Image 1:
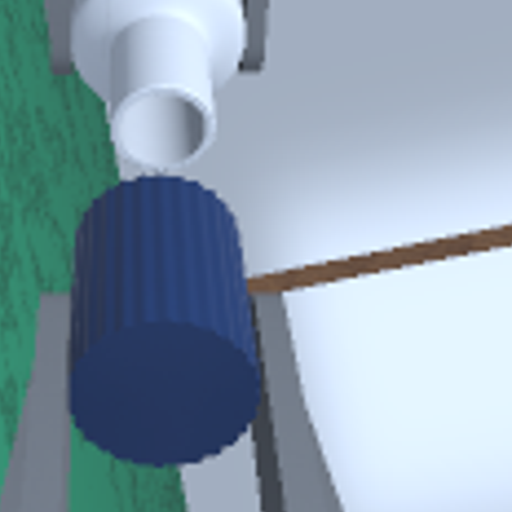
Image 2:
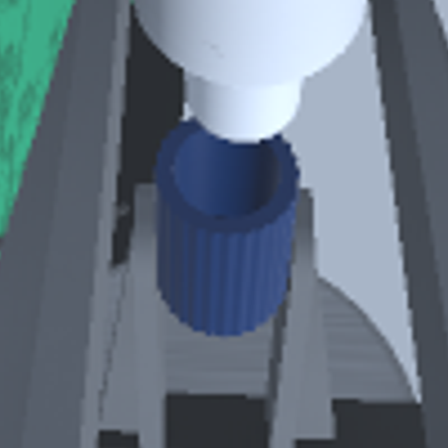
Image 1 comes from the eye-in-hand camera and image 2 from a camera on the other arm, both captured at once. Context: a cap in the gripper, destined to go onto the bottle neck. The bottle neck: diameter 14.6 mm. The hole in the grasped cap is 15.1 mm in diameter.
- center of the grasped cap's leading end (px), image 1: (156, 244)
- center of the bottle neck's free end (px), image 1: (162, 130)
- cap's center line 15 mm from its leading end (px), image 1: (159, 318)
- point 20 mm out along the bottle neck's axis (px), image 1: (168, 223)
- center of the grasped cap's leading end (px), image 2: (226, 170)
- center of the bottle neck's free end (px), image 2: (242, 90)
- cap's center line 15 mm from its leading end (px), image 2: (223, 227)
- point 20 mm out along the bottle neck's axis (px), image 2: (238, 164)
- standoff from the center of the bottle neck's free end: 23.2 mm
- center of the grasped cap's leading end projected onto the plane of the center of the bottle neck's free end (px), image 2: (230, 84)
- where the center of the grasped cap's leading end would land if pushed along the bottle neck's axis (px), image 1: (151, 135)
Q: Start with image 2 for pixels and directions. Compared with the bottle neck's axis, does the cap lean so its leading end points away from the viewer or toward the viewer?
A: away
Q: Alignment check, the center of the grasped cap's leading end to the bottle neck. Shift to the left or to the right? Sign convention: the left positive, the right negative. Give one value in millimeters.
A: -1.5
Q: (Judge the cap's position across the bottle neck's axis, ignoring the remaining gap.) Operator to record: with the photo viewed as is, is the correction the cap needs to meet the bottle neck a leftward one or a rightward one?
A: Rightward
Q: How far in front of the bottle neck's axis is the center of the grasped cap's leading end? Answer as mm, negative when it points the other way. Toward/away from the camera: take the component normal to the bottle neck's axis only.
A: -0.8
